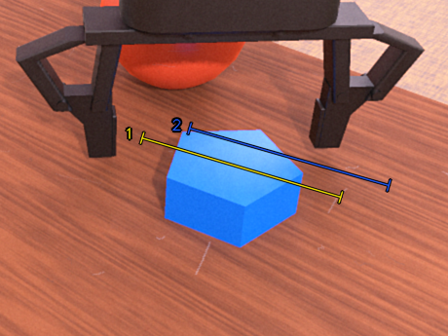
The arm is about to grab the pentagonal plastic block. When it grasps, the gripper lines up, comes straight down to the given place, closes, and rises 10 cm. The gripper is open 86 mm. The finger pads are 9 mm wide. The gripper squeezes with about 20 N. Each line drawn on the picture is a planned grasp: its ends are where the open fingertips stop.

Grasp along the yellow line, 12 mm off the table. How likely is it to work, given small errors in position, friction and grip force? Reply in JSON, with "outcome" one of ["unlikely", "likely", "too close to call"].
{"outcome": "likely"}
